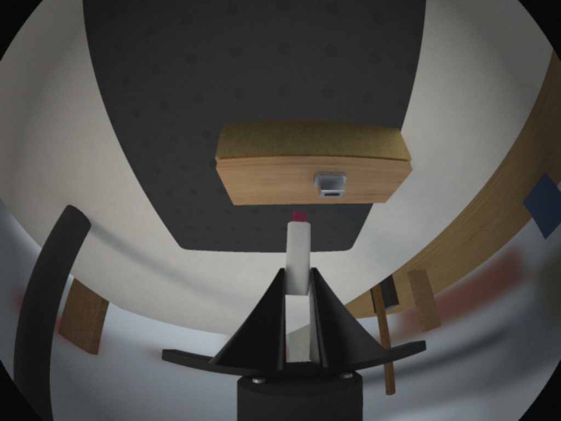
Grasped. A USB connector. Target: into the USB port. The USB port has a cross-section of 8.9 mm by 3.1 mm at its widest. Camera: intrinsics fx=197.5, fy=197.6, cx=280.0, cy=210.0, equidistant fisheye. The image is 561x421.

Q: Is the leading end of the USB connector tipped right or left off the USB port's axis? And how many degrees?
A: Right, 3°
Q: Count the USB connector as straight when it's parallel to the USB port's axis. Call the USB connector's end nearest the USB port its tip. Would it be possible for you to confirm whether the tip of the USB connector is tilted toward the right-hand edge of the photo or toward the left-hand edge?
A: It is tilted toward the right-hand edge.
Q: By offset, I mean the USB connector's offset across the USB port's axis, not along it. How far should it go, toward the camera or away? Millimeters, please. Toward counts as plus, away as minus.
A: +13 mm
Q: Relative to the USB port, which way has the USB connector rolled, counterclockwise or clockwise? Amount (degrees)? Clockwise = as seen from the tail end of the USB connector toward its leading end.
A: Can't tell exactly from this view: probably between 7° clockwise and 23° counterclockwise. A closer look or another angle would help.
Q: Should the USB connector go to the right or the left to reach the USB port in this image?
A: The right
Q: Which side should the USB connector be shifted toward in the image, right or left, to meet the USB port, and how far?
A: Right, 19 mm
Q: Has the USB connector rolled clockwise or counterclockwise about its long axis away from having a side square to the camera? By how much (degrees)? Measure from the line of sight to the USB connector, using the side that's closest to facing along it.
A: Hard to tell from this view: somewhere between 13° clockwise and 18° counterclockwise. I'd look again from closer, or from another side.
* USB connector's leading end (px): [299, 212]
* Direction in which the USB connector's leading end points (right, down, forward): [0.06, -0.90, 0.43]
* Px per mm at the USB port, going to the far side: 0.9
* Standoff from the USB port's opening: 3 mm
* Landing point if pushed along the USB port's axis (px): [299, 208]
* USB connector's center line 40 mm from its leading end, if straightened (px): [301, 282]
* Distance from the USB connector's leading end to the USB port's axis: 23 mm
